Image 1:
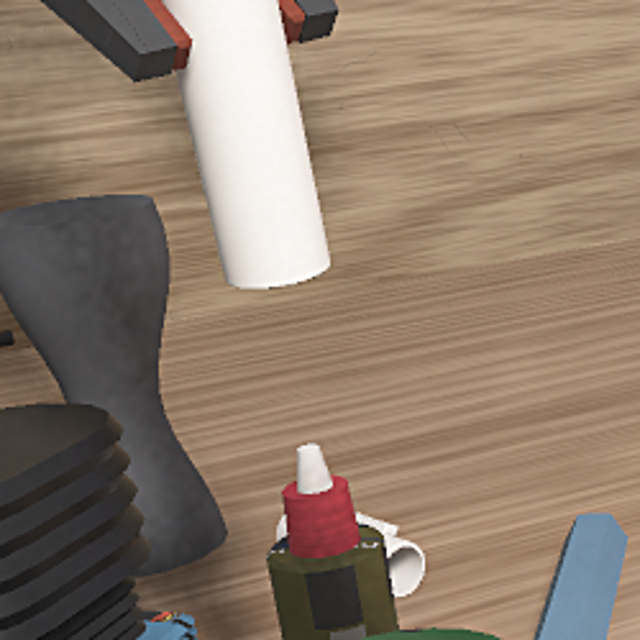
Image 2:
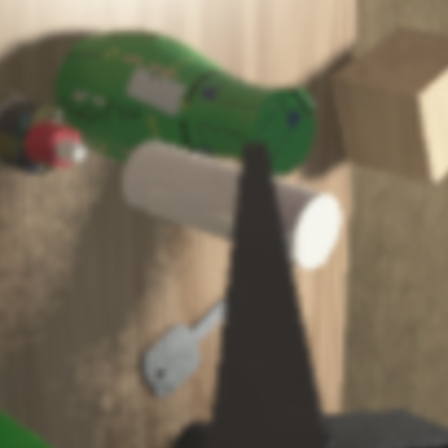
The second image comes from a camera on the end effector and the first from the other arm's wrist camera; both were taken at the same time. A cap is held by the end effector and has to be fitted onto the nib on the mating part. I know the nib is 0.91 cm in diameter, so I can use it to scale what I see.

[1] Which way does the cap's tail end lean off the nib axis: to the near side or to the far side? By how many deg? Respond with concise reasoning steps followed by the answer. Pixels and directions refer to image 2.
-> If it were straight, the cap would be seen about 43° from end-on
It's seen about 49° from end-on
Its tail end leans 49 - 43 = 6° to the far side, so its leading end points to the near side
Final answer: Far side, 6°
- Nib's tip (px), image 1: (307, 448)
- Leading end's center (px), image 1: (278, 272)
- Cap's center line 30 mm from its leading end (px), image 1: (221, 13)
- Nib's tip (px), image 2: (80, 153)
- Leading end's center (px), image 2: (145, 174)
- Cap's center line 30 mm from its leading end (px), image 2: (273, 217)
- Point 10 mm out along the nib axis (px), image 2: (111, 163)
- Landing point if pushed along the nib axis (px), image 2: (74, 152)
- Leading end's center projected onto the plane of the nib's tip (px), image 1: (309, 443)
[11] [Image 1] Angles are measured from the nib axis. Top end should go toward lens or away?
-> away
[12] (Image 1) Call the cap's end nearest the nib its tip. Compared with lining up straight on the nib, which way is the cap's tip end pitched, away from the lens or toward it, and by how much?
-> Away from the lens, 6°
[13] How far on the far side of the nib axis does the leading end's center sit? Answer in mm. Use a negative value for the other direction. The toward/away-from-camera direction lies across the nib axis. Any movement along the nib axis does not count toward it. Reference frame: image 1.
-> 1.6
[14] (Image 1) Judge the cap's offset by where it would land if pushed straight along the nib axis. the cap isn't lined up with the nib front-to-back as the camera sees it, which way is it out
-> back, away from the camera
